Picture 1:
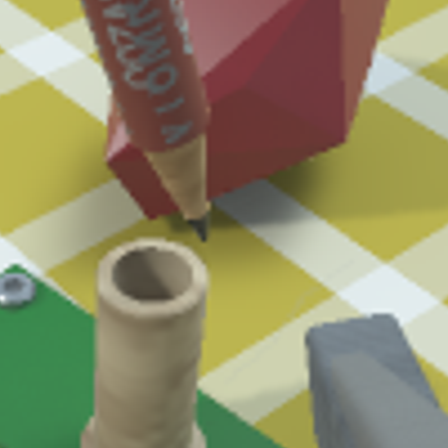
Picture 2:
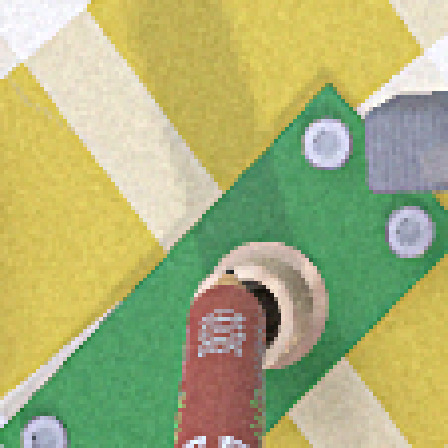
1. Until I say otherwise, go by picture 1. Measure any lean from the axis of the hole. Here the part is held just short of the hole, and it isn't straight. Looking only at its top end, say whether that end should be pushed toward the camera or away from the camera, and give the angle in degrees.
Away from the camera, 6°
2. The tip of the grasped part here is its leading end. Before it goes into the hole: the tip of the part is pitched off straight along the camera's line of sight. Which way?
Away from the lens
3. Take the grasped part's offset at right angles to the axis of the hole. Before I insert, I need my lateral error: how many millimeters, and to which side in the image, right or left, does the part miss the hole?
5 mm, right
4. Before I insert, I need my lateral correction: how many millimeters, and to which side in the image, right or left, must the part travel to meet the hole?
5 mm, left
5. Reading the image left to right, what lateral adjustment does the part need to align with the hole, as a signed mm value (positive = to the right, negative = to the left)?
-5 mm
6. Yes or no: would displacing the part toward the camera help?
Yes
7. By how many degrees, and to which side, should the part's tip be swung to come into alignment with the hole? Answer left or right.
16 degrees, left
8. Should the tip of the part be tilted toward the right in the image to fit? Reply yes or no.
no
